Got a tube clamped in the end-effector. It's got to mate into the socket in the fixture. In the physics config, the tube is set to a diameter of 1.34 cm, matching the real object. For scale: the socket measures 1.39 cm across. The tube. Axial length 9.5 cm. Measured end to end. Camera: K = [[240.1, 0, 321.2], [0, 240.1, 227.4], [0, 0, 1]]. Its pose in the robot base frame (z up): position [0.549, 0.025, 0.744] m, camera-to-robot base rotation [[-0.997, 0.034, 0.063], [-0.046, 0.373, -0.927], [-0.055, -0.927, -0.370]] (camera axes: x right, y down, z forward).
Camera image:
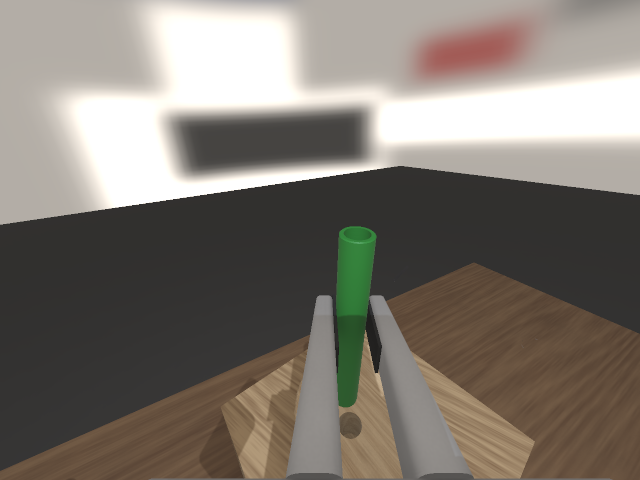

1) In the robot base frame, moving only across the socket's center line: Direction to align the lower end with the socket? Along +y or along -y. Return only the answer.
-y
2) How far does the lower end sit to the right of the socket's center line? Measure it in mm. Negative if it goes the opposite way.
-2.5
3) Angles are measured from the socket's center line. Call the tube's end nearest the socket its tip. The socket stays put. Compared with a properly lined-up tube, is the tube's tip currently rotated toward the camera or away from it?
The tip is rotated 4° away from the camera.
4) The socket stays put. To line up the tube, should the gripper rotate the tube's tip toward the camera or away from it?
Rotate the tip 4° toward the camera.
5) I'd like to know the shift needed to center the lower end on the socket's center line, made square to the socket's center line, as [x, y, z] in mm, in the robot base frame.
[-2.6, -1.8, 0.0]
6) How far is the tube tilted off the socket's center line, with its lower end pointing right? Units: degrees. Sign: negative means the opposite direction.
-4
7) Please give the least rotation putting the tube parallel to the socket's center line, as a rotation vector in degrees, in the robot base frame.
[4, 4, 0]
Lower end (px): (344, 393)
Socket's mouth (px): (349, 424)
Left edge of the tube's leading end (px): (332, 392)
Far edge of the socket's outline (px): (349, 411)
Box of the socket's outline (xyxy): [338, 411, 361, 438]
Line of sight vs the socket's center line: 29 degrees
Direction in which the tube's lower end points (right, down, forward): [-0.01, 0.90, 0.43]
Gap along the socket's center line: 29.7 mm
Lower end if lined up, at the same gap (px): (349, 390)
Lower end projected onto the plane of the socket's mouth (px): (345, 428)
